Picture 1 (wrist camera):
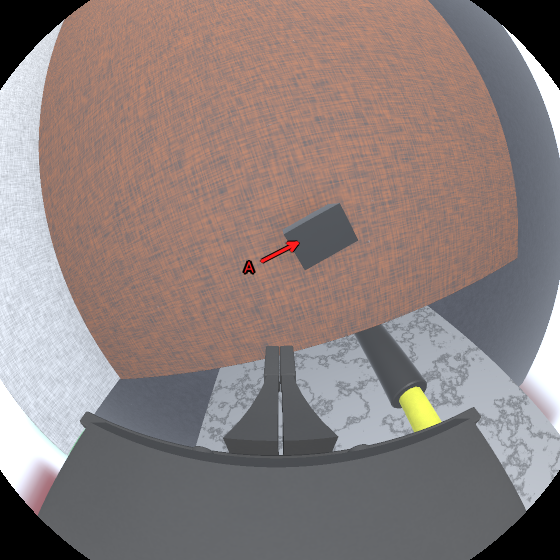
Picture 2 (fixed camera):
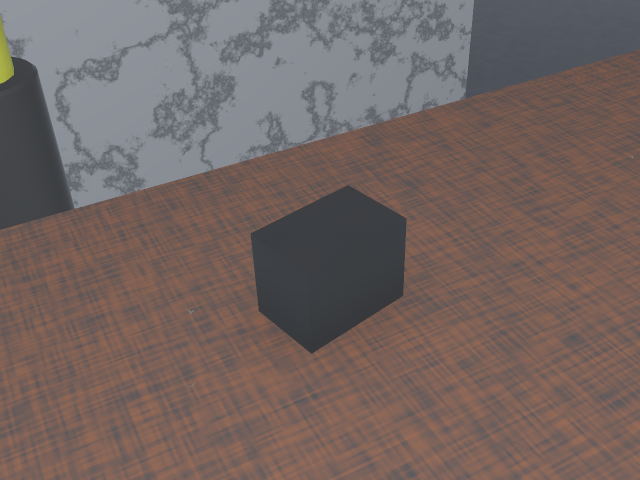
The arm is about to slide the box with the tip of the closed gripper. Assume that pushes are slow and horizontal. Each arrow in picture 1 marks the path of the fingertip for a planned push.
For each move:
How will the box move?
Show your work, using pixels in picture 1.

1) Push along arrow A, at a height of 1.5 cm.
Center of mass: [317, 234]
Path: [262, 261] to [297, 243]
Looking along the push, its line passes 0.1 cm right of the center of mass.
That leaves almost no lever to turn it.
Answer: It slides along with almost no turn.
